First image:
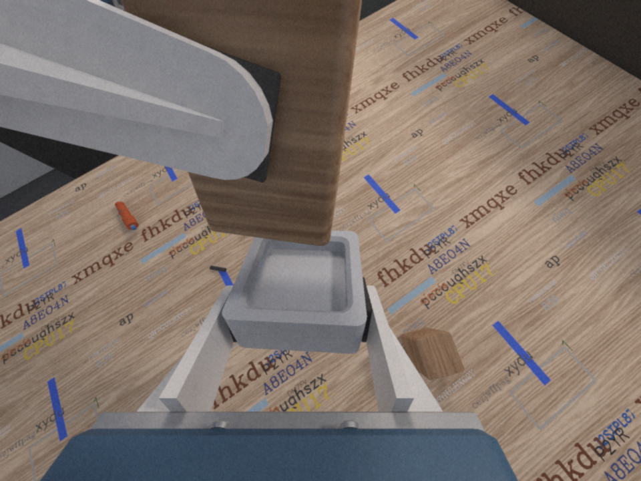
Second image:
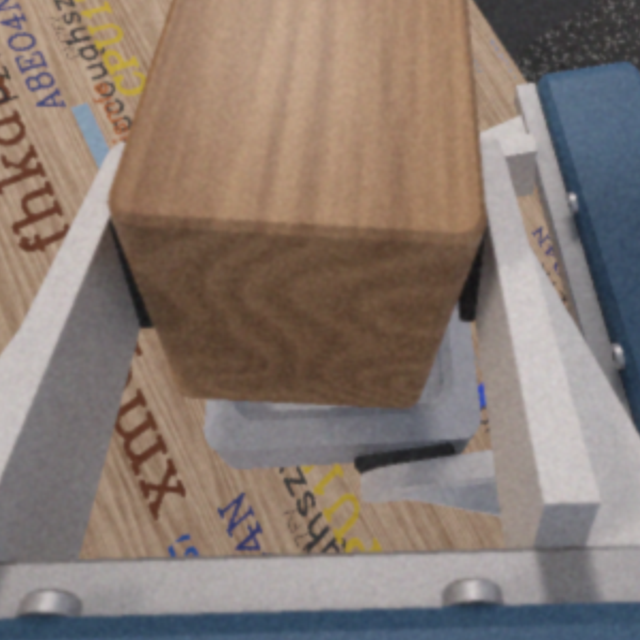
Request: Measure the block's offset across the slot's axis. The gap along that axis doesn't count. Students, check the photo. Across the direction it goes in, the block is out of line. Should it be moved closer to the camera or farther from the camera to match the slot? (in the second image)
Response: Farther
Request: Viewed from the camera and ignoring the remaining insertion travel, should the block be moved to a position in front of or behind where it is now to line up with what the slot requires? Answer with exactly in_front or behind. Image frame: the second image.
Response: behind
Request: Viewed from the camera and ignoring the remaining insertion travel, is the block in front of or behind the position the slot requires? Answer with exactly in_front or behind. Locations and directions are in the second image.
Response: in_front
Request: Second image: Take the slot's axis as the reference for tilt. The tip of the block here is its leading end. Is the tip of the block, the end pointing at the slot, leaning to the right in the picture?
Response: No
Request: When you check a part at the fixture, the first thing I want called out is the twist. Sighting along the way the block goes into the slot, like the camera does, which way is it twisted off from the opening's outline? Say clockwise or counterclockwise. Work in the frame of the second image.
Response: clockwise
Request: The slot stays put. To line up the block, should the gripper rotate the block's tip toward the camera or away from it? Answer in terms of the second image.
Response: Rotate the tip 4° away from the camera.
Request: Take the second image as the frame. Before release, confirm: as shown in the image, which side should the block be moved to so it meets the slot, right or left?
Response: Right
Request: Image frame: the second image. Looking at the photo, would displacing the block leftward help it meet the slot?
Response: No
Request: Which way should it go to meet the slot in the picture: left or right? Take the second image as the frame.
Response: Right
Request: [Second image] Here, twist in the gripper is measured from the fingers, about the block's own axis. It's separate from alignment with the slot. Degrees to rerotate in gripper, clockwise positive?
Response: -2°
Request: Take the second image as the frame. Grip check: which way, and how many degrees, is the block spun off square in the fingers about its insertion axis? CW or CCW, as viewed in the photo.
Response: CW 2°
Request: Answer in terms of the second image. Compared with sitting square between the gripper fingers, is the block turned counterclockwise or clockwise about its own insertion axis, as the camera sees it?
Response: Clockwise
